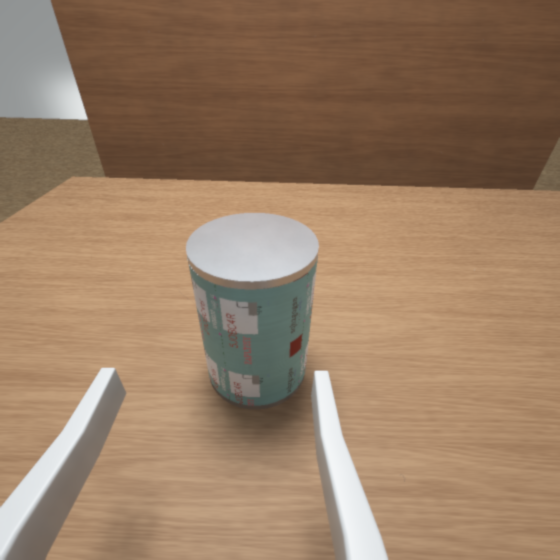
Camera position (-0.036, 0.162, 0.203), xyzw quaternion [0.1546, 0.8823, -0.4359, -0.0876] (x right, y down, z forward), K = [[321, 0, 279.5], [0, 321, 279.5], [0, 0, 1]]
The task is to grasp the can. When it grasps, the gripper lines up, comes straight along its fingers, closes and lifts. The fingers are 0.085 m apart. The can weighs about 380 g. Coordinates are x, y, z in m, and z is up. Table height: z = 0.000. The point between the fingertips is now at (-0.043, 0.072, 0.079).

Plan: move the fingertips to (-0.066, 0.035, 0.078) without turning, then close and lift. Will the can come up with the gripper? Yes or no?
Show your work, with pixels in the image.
Open fingertips: (169, 317) and (323, 319)
Their height above the table: 0.078 m
Way in: clear.
The fingers overlap it by 0.008 m from their tips.
They meet a corner or a slope.
That's too steep for friction to hold.
Answer: No

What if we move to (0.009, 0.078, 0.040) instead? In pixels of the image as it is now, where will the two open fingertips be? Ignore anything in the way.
(22, 476) and (208, 478)

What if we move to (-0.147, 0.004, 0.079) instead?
(285, 259) and (407, 261)

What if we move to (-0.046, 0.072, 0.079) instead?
(130, 379) and (320, 381)

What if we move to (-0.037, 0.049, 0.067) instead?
(117, 364) and (282, 366)

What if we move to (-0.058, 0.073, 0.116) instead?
(138, 314) and (357, 317)

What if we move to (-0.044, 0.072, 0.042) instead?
(144, 424) and (309, 426)

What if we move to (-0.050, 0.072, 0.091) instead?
(133, 360) and (330, 363)

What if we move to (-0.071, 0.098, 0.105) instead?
(186, 374) and (421, 377)
